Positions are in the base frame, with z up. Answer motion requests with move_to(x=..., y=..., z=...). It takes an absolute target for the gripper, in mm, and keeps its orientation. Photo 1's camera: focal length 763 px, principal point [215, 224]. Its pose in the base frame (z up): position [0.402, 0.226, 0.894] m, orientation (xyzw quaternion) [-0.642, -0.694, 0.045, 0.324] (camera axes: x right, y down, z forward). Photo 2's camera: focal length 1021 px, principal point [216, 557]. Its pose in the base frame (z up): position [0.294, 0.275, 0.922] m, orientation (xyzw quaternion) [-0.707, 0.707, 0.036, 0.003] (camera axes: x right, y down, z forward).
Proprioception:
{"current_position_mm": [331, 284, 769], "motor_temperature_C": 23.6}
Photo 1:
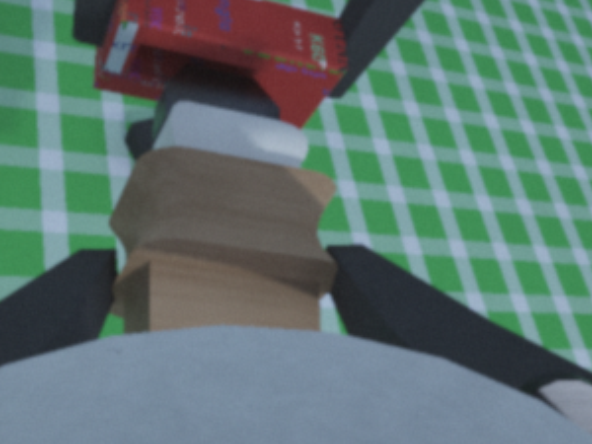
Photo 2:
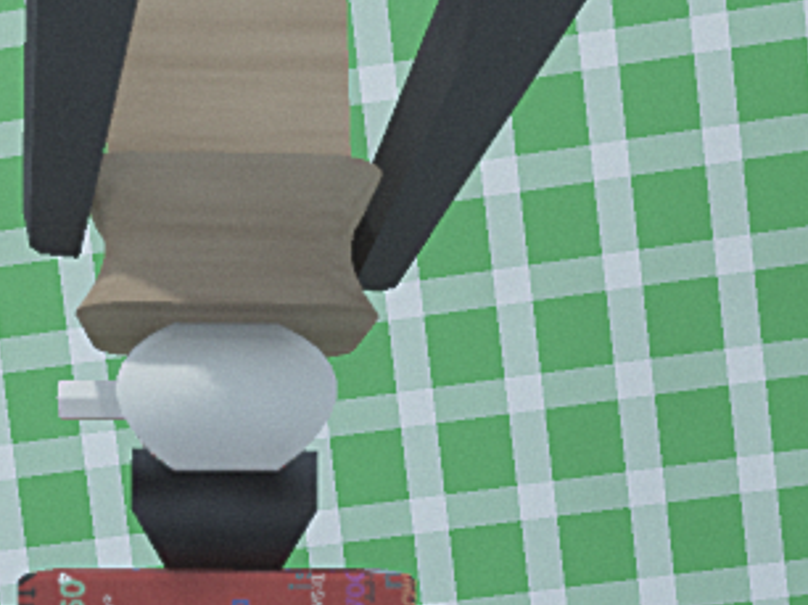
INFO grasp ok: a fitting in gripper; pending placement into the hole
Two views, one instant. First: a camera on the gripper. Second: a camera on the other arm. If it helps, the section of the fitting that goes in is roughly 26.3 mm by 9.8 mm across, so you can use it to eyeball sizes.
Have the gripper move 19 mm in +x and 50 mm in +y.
move_to(x=350, y=334, z=769)
